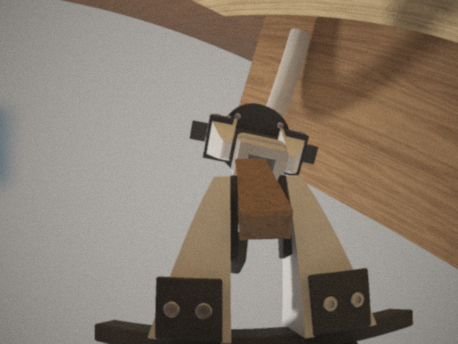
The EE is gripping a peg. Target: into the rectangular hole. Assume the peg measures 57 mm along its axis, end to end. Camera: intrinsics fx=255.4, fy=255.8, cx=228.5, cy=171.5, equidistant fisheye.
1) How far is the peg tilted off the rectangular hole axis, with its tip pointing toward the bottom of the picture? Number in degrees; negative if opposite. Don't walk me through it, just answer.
-0.4

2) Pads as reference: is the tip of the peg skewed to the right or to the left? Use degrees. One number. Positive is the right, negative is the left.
0.0

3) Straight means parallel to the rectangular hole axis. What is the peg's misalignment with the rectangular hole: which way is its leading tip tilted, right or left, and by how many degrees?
Left, 3.2 degrees

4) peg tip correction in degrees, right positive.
3.2

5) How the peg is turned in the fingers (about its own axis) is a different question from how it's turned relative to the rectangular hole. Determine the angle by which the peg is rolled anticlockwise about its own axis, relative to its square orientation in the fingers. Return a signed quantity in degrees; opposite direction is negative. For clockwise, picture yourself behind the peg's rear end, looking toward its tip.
0.0

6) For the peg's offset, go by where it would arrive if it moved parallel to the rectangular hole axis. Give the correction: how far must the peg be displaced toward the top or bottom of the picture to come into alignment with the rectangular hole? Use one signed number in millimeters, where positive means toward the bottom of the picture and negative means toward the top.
+2 mm

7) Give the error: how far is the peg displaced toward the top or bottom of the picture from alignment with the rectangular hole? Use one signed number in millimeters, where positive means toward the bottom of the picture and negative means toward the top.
-2 mm

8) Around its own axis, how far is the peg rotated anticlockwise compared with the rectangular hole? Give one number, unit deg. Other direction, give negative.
11.3

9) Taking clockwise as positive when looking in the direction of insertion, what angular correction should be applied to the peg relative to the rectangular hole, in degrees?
11.3°
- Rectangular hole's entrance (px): (260,165)
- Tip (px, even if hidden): (249,167)
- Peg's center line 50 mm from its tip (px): (263,215)
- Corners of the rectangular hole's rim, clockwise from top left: (248,154), (275,160), (271,176), (245,170)
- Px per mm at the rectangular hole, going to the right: 1.9
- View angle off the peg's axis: 16.5°
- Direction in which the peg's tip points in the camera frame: [0.00, -0.29, 0.96]
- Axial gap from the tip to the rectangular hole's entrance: 12 mm
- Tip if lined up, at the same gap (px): (262,172)
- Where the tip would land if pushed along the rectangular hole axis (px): (249,160)
